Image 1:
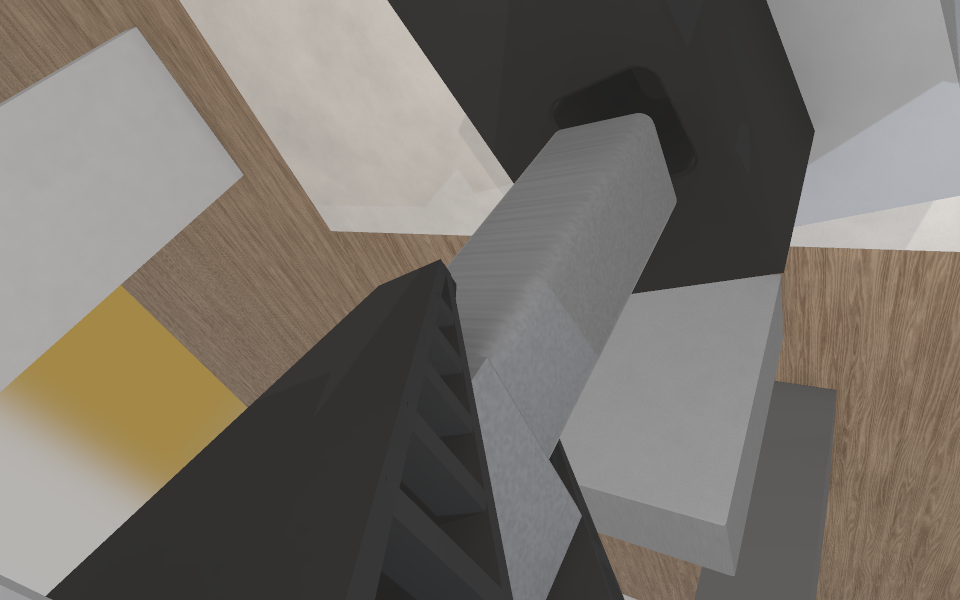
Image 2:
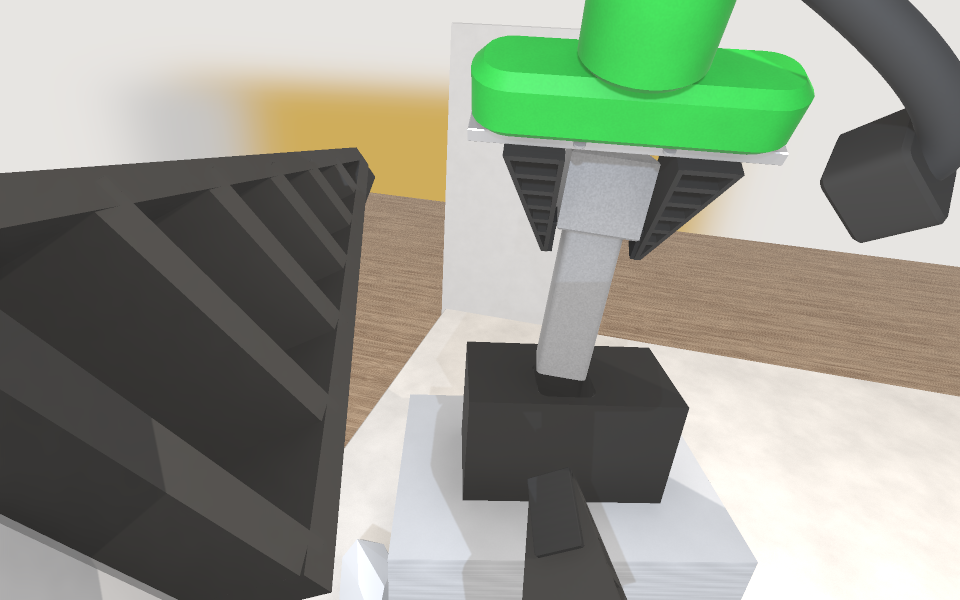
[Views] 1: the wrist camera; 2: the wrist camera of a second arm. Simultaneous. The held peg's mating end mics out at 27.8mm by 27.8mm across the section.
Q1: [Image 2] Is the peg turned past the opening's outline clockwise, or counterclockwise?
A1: clockwise
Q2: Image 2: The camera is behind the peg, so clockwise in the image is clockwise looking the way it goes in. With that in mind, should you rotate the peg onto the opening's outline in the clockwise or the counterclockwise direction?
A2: Rotate it in the counterclockwise direction.
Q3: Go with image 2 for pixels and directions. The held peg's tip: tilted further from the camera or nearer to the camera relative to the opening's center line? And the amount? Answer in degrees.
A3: nearer, 1°
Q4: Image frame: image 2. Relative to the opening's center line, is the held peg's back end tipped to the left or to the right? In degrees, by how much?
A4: right, 4°
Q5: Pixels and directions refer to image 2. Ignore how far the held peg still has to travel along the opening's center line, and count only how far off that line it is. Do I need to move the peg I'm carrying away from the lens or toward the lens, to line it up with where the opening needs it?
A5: I need to move it away from the lens.
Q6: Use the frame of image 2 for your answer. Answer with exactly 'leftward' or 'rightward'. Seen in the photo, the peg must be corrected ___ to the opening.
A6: rightward
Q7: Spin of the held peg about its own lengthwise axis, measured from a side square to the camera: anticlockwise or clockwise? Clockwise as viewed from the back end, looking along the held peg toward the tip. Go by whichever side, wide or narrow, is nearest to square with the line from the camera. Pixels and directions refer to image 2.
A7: anticlockwise
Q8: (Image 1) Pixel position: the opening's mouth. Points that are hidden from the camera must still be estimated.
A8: (620, 137)
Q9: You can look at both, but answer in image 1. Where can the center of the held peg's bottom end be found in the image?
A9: (613, 170)
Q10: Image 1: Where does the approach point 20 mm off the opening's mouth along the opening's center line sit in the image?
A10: (596, 182)
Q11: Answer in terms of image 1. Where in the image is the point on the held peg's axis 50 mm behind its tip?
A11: (531, 297)
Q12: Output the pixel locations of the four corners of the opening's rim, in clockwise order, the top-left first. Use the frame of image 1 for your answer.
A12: (544, 108), (648, 61), (700, 168), (599, 197)
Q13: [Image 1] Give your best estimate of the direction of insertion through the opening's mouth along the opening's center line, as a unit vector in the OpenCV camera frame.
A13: [0.43, -0.71, 0.55]
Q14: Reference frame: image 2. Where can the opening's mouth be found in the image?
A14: (562, 379)
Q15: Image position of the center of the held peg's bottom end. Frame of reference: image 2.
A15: (560, 364)
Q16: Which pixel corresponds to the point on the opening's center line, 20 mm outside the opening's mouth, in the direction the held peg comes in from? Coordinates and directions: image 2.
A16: (567, 350)
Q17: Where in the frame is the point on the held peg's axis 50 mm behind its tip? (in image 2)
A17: (578, 285)
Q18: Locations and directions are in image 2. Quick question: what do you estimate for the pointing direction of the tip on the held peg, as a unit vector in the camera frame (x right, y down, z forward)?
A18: [-0.13, 0.89, 0.43]
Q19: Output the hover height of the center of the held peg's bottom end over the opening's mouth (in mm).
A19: 10.8 mm
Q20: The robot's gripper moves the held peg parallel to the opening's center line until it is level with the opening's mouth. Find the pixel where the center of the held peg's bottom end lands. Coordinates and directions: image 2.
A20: (557, 379)
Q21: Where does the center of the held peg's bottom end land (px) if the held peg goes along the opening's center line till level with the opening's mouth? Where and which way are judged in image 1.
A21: (626, 146)
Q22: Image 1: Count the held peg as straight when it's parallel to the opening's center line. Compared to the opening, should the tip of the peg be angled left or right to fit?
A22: Left.
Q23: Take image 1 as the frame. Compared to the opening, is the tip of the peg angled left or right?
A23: Right.
